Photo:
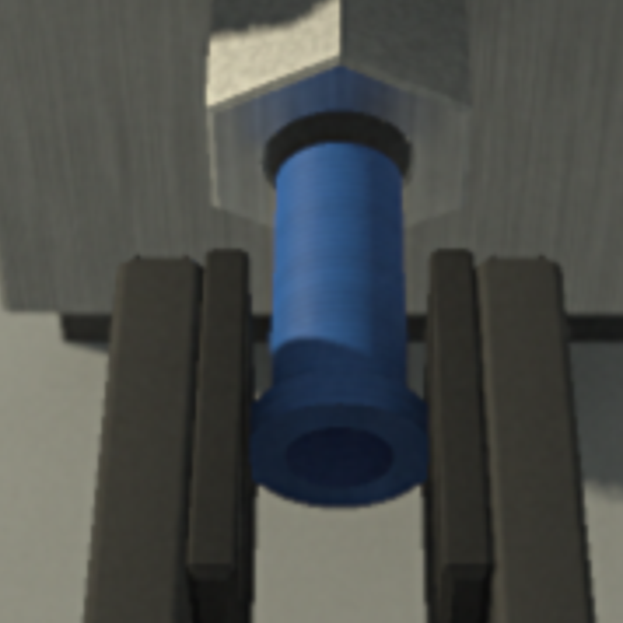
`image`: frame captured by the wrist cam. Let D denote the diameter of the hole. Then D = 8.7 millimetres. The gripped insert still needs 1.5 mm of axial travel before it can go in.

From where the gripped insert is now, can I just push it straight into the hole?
Yes. It's lined up and straight, so guide it straight in.
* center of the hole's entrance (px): [339, 162]
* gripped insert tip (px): [339, 184]
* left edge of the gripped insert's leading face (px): [276, 184]
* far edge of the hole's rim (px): [339, 208]
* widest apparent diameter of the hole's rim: 144 px
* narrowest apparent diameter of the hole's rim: 94 px
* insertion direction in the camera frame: [0.00, -0.69, 0.73]
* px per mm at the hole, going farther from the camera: 10.9
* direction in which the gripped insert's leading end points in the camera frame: [0.00, -0.69, 0.73]
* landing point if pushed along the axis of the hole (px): [339, 165]
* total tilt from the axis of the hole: 0°
